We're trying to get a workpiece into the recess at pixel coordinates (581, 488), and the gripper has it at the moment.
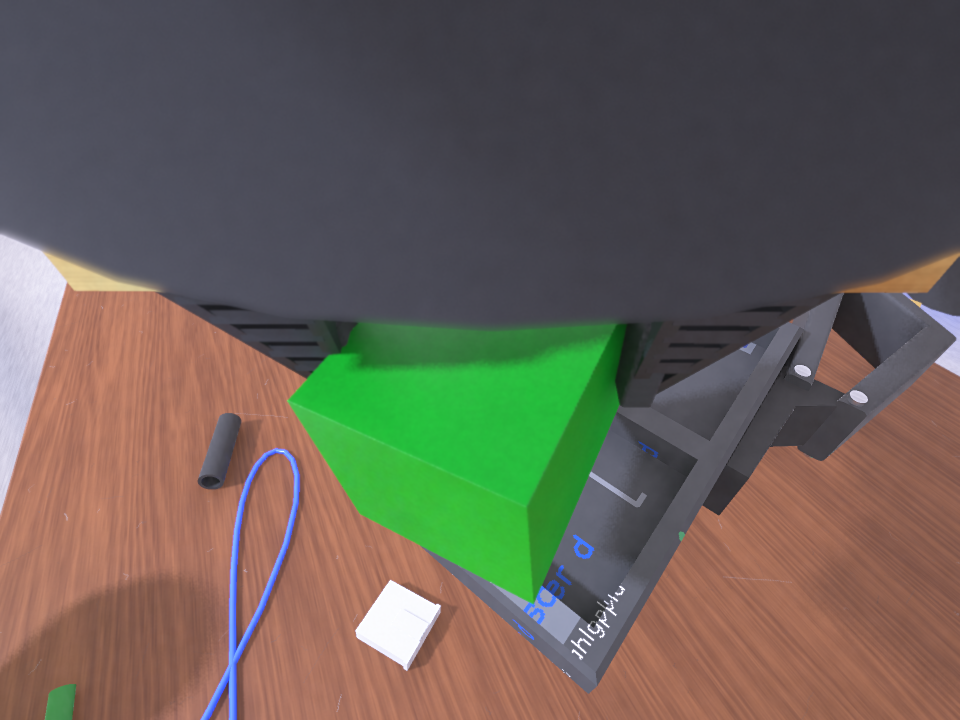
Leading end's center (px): (501, 447)
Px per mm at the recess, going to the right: 4.1
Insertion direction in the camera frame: [0.04, 0.62, 0.78]
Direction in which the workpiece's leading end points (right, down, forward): [0.10, 0.66, 0.75]
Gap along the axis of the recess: 31.5 mm
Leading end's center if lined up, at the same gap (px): (599, 421)
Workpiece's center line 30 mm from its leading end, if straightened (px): (499, 348)
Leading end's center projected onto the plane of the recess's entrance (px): (503, 511)
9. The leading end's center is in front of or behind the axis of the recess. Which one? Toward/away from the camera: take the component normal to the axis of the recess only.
In front
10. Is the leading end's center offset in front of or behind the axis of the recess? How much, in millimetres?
In front, 9.2 mm
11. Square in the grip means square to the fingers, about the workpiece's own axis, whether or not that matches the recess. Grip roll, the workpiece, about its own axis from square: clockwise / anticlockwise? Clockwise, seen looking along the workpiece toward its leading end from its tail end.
Clockwise
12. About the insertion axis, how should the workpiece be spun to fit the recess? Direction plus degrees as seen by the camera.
CW 12°
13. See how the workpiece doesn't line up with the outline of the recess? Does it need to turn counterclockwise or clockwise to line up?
clockwise
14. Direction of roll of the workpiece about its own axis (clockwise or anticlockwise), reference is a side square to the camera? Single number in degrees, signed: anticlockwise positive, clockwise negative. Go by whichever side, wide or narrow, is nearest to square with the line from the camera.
-33
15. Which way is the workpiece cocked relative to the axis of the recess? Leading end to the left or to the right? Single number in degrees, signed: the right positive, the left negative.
4
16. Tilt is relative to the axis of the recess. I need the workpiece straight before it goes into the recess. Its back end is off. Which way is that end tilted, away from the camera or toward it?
Away from the camera.
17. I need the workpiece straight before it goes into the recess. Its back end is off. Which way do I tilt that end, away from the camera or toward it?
Toward the camera.
